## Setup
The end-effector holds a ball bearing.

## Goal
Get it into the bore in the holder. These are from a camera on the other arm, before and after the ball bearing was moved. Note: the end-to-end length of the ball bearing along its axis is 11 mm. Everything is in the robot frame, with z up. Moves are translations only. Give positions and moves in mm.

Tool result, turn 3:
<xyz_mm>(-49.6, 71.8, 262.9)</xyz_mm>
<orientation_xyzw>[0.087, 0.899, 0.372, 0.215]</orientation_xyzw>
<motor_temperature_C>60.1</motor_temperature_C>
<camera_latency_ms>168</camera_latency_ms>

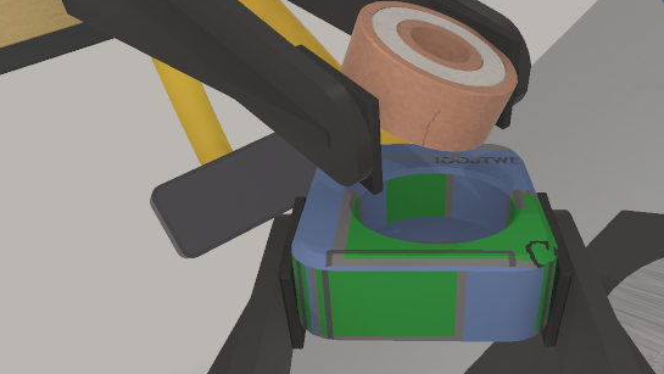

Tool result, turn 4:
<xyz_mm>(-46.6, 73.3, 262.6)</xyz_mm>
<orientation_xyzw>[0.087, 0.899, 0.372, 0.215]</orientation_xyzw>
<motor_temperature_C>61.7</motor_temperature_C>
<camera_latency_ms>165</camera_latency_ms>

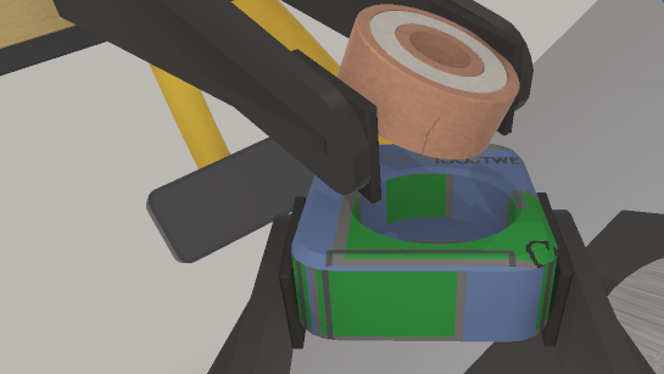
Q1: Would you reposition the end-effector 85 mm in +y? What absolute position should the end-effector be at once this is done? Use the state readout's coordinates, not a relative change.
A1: (-46.6, 158.3, 262.6)
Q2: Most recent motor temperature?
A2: 61.7 C
